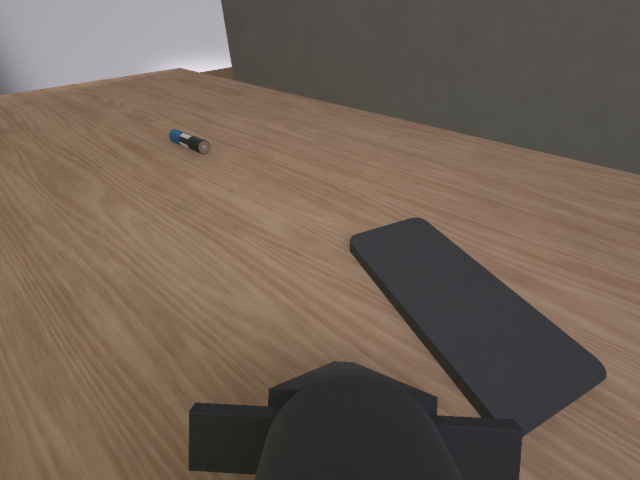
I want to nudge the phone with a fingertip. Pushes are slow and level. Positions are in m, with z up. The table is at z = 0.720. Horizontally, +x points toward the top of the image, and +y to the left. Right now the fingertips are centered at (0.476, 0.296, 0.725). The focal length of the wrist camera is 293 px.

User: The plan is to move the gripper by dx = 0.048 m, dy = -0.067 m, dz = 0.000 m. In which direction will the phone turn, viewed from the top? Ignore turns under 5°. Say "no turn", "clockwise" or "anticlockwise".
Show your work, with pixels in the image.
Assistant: The push goes from (343, 366) to (439, 297).
In the image, it goes mostly right.
The center of mass is at (449, 294).
The push's line passes through the center of mass.
Pushing right, through the center of mass, slides it with almost no turn.
Answer: no turn

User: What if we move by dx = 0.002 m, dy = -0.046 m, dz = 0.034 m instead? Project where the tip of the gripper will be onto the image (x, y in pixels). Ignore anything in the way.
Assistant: (445, 328)

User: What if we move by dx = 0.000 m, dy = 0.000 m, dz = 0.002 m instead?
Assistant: (343, 364)
